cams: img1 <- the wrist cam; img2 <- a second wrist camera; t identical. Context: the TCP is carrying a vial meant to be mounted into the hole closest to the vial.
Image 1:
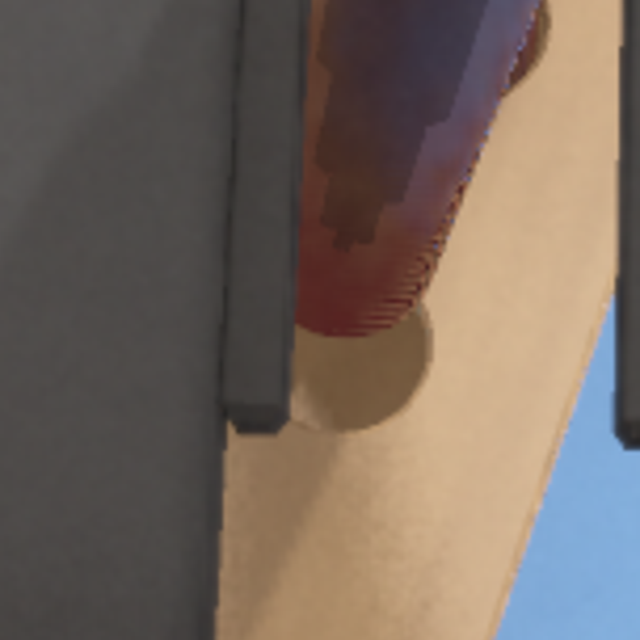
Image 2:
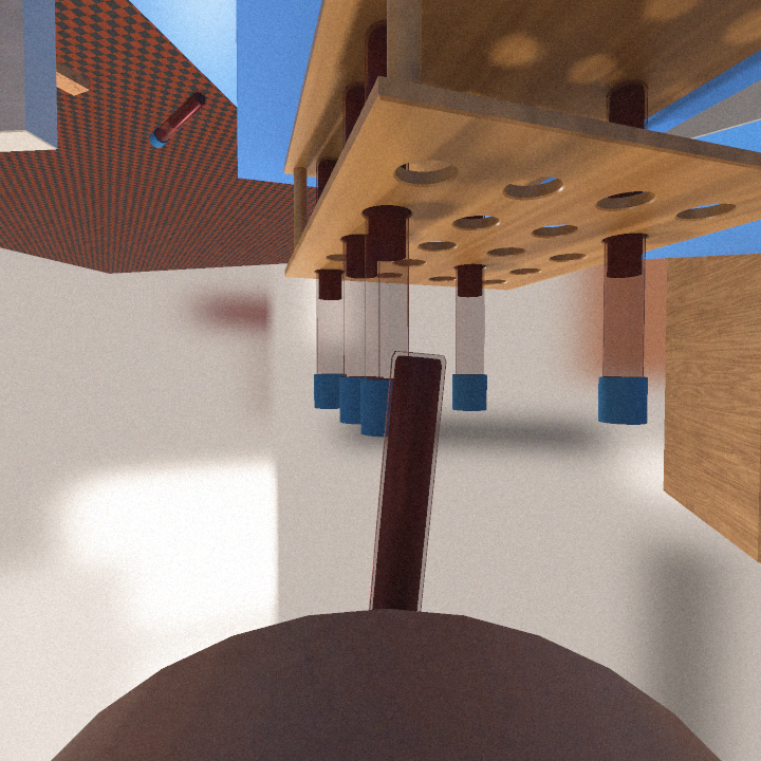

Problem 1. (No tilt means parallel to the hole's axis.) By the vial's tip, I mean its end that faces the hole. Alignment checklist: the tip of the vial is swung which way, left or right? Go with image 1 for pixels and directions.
left

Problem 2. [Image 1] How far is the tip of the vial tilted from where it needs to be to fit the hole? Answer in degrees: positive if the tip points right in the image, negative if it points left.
-5°

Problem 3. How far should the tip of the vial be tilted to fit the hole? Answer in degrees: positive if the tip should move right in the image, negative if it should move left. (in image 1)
+5°

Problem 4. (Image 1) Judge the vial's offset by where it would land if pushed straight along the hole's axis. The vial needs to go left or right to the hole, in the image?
Left

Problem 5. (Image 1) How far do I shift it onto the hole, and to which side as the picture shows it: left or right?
1.0 mm to the left

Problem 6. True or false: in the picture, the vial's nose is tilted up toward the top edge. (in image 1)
False
